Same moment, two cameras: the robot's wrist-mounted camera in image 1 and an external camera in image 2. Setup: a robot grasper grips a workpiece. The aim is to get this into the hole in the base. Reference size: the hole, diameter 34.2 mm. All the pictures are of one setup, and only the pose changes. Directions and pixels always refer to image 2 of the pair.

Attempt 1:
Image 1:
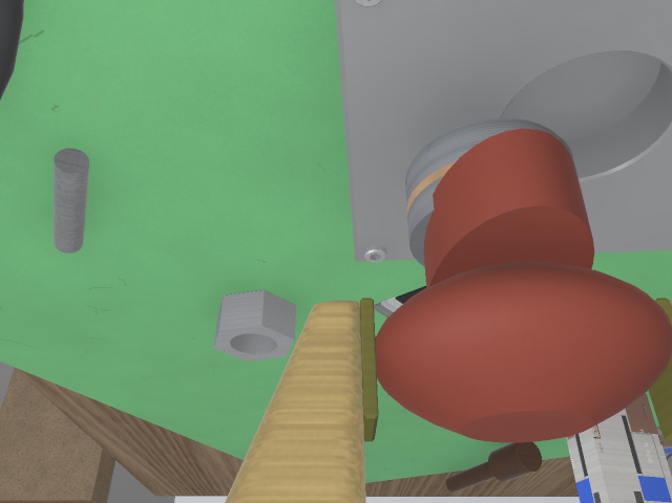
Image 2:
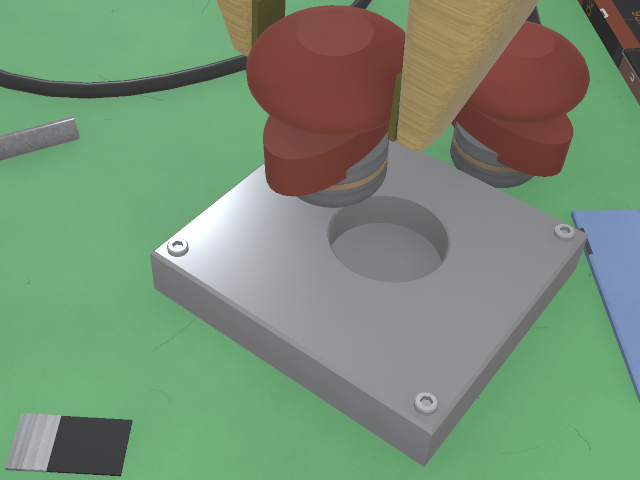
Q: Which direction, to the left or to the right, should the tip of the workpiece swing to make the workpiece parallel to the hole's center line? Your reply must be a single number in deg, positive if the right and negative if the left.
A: -2

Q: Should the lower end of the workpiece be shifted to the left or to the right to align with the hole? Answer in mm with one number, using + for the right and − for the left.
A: +17.8

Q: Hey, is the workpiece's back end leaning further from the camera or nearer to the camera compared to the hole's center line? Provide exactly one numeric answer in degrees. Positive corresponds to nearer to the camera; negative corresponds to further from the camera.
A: +3

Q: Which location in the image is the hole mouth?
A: (388, 235)

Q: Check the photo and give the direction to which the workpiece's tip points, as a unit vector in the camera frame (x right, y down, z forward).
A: [0.00, 0.66, 0.76]

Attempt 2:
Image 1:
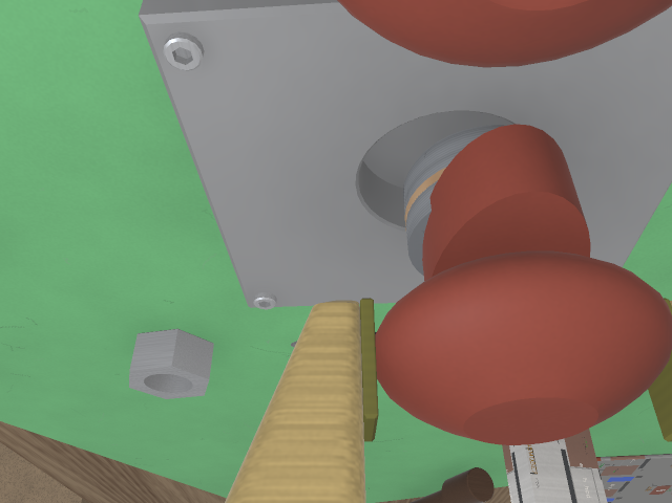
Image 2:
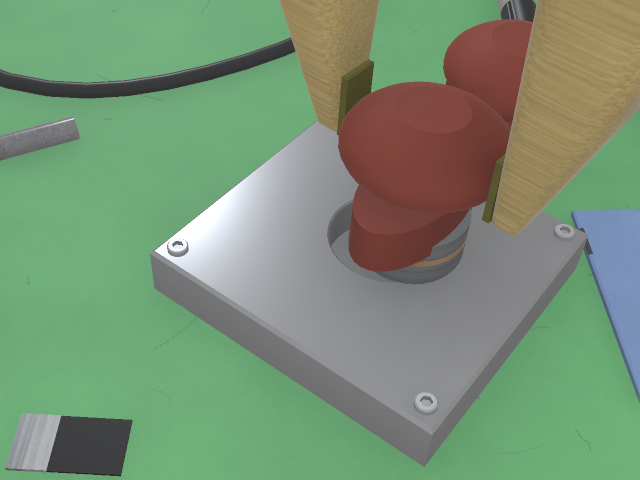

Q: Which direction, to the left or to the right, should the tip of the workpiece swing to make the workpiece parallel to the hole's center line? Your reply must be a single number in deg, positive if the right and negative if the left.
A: +1

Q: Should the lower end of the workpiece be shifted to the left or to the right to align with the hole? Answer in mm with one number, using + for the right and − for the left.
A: -5.8

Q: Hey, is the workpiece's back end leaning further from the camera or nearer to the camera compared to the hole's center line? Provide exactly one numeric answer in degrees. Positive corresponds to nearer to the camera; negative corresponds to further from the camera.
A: -1

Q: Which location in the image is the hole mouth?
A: (388, 235)

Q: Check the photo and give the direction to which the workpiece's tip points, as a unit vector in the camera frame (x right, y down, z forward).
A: [-0.06, 0.70, 0.71]

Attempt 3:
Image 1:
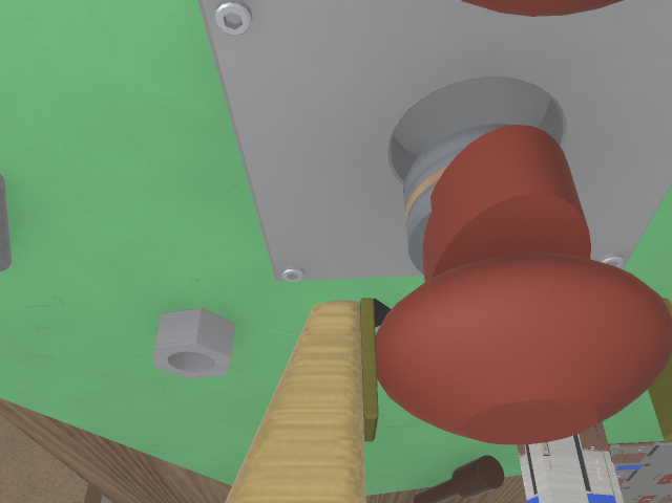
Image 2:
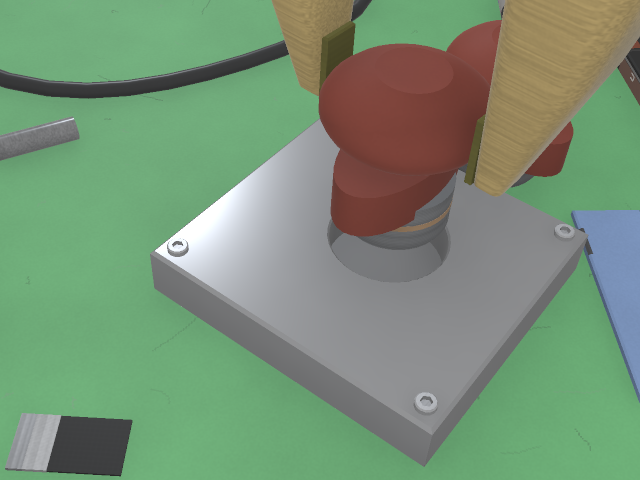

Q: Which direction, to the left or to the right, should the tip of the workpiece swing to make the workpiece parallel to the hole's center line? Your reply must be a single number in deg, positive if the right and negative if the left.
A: 0

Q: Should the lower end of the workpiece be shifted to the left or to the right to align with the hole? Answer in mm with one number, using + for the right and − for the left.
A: -0.2

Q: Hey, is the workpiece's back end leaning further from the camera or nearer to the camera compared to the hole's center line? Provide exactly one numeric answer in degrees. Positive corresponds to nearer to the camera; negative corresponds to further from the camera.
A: 0

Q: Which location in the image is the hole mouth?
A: (388, 235)

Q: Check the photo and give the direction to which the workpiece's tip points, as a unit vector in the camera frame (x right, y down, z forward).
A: [-0.05, 0.69, 0.72]

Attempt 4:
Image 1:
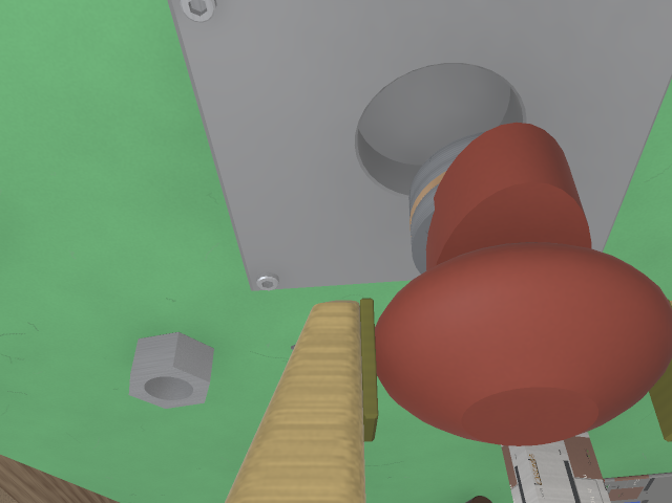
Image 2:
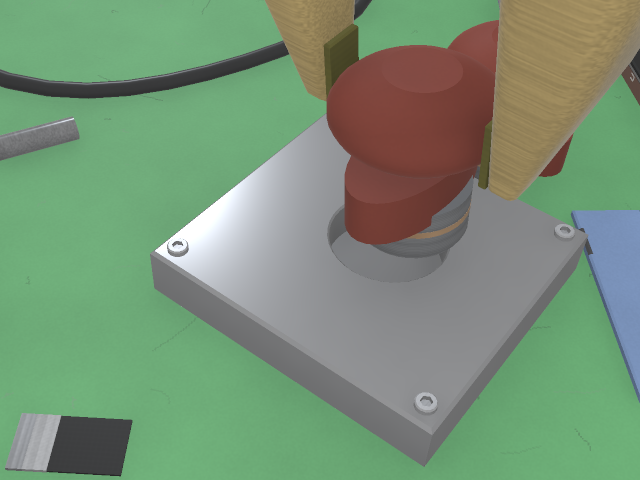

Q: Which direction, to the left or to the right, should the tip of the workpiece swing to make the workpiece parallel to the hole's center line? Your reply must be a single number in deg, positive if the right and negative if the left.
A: -4

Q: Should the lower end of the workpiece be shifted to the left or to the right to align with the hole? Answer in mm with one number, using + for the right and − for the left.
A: -5.3

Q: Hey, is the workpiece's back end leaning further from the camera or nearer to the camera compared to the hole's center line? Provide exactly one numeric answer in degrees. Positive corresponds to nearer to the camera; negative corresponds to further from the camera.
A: -1

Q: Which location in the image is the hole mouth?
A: (388, 235)

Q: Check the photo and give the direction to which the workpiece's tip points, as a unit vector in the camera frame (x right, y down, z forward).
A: [0.01, 0.72, 0.70]

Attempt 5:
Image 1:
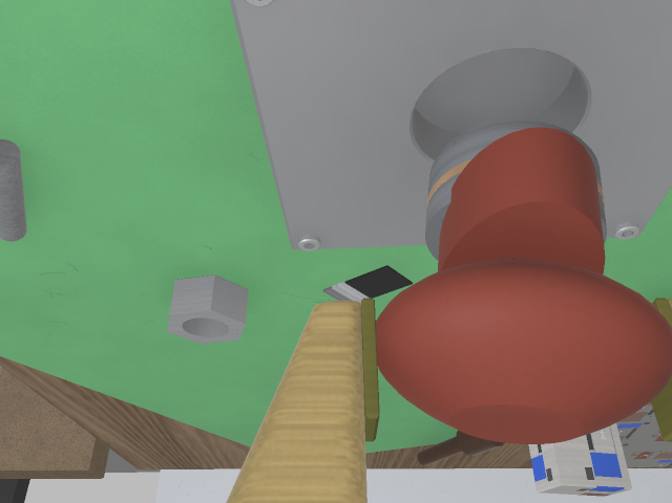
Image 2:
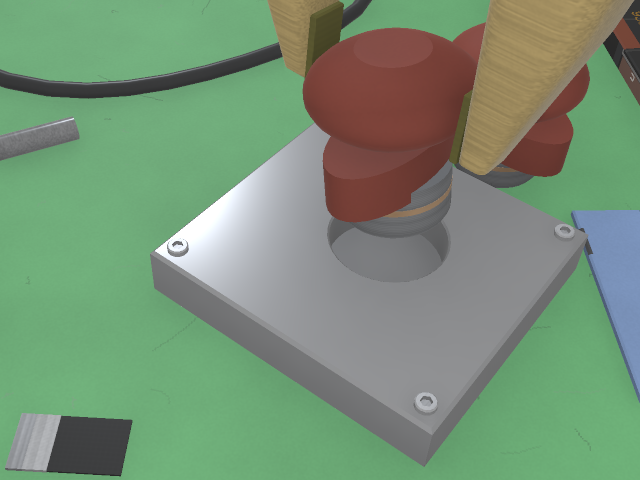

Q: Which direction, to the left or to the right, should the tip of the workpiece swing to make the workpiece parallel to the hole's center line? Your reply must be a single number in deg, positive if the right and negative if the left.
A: -7

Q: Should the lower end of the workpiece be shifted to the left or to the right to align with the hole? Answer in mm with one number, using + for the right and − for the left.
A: -0.3

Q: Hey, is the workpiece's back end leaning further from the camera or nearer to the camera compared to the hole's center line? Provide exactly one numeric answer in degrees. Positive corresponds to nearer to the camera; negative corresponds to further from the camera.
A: -4

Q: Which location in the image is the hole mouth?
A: (388, 235)

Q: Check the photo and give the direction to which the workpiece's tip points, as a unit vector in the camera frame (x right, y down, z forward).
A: [0.06, 0.75, 0.65]
